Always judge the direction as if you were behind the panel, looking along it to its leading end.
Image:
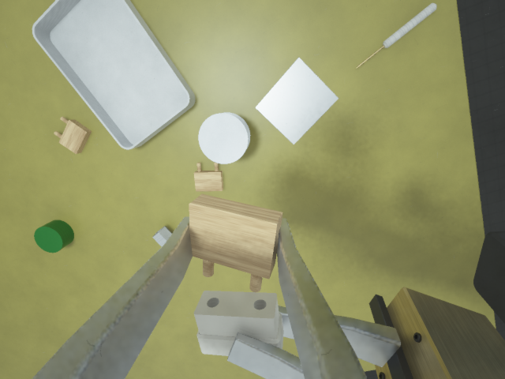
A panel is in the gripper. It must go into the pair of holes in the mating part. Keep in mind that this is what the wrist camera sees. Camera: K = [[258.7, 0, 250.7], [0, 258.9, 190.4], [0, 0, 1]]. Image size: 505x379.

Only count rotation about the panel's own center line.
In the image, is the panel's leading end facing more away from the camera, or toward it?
Away
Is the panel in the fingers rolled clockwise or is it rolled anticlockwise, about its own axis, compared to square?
Clockwise
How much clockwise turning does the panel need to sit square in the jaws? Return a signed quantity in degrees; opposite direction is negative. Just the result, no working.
-16
